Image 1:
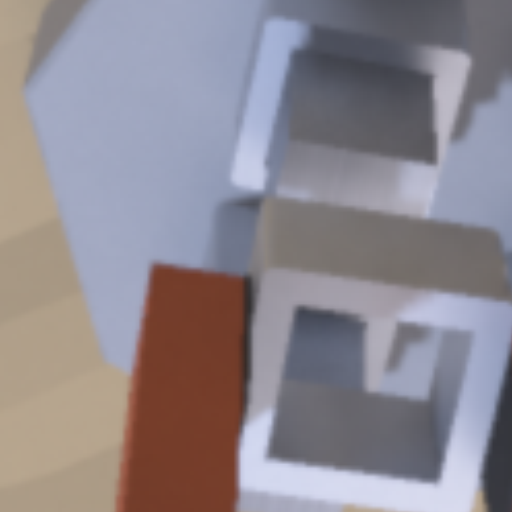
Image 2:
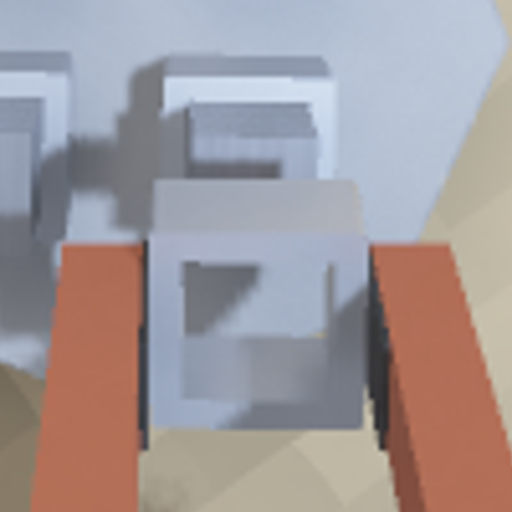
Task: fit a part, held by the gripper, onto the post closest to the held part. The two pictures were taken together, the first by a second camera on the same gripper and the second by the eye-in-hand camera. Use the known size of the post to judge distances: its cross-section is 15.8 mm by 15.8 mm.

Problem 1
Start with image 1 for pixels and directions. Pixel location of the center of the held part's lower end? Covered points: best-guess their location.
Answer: (360, 315)

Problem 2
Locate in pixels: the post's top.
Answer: (348, 213)

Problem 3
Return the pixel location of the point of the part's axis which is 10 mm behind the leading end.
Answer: (366, 373)

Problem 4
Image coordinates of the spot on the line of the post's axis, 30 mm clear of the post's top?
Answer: (347, 410)

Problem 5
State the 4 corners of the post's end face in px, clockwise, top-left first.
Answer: (289, 139), (438, 166), (405, 285), (260, 259)

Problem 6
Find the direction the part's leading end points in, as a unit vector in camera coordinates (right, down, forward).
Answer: [0.00, -0.31, 0.95]

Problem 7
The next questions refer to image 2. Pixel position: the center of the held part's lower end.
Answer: (254, 271)

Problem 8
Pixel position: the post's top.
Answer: (253, 199)

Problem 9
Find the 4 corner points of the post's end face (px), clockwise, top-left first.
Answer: (191, 136), (319, 138), (315, 262), (188, 260)

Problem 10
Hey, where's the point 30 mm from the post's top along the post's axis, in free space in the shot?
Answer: (266, 281)

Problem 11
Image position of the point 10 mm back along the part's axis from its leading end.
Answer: (256, 315)

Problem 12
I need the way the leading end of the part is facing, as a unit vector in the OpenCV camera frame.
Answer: [0.03, -0.25, 0.97]

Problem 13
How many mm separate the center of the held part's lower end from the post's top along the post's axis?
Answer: 19 mm

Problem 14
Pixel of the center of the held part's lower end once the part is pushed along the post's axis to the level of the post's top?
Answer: (247, 219)

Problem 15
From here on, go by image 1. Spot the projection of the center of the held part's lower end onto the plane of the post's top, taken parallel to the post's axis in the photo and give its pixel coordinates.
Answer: (360, 195)

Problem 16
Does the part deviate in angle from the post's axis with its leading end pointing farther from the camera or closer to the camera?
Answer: Farther

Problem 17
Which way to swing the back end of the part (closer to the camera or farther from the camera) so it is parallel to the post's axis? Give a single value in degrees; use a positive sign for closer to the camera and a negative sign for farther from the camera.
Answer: -8.2

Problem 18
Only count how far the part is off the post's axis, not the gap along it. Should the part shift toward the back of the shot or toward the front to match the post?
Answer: Toward the back

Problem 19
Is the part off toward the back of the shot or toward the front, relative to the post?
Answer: Toward the front

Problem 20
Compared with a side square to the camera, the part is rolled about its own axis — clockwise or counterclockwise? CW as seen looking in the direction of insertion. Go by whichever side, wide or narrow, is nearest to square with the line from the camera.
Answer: Clockwise

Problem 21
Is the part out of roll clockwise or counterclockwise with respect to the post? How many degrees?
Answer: Counterclockwise, 1.2 degrees

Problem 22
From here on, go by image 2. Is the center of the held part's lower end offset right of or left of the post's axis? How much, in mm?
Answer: Left, 1 mm
